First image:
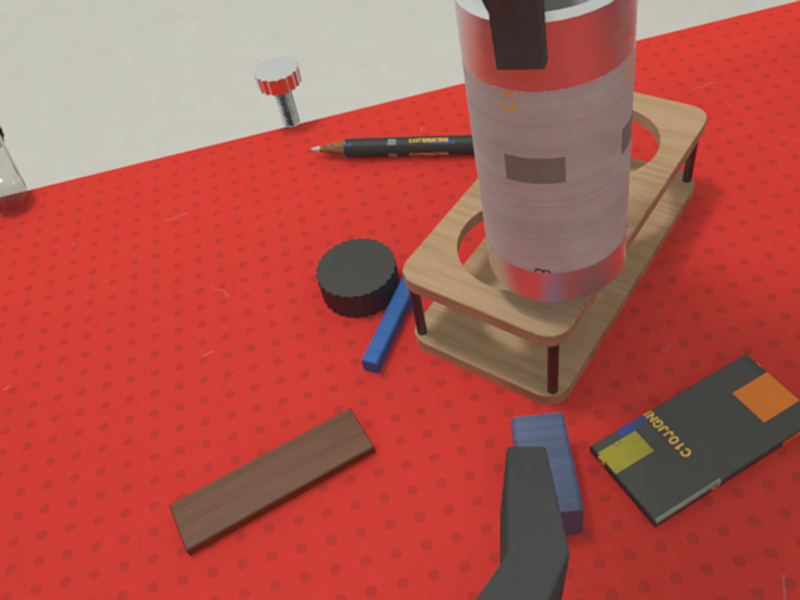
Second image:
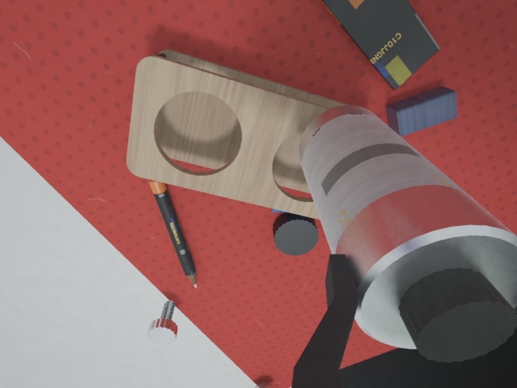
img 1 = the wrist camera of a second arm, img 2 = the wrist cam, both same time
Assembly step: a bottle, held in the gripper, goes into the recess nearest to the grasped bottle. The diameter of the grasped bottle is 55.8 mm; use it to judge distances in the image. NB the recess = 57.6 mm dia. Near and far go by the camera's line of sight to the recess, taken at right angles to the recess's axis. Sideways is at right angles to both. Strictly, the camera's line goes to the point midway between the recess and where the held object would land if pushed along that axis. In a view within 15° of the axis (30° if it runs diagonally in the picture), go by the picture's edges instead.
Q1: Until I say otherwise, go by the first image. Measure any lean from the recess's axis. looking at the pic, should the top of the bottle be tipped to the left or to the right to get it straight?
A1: right

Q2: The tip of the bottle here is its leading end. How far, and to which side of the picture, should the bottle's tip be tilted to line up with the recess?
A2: 2° to the left

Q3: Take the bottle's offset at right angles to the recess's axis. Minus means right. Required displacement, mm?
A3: 15 mm

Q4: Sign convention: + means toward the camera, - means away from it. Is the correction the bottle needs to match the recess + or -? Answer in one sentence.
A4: The correction is -.
